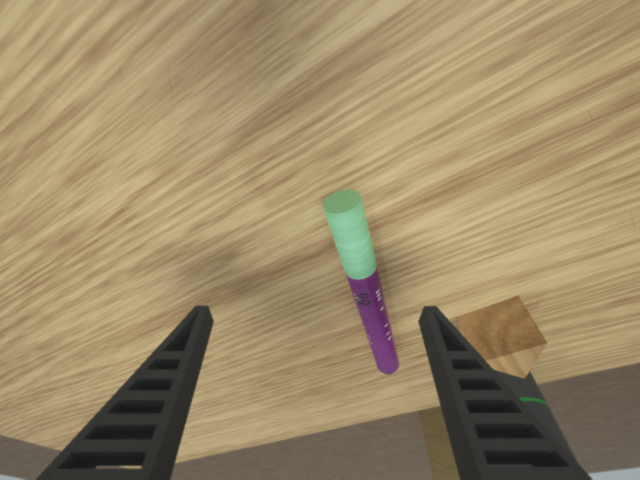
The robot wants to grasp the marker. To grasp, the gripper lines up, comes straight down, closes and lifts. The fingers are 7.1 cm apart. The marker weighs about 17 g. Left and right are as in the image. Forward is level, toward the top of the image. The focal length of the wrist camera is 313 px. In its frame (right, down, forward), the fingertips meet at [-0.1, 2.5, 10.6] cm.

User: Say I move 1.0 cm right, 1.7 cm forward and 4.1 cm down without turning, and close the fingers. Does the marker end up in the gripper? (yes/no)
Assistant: no

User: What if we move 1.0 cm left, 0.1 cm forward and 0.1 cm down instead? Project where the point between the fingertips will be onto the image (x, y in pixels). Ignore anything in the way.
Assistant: [285, 309]

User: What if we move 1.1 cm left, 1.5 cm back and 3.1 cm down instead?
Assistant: [292, 275]
